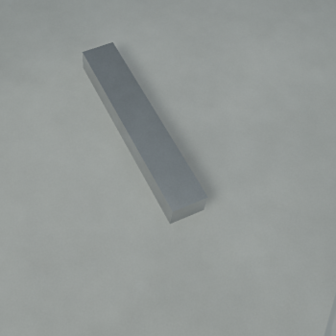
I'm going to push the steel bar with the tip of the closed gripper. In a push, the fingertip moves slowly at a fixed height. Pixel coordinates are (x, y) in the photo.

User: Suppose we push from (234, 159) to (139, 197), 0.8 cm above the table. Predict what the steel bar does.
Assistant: It slides, and turns clockwise by about 30° (seen from above).
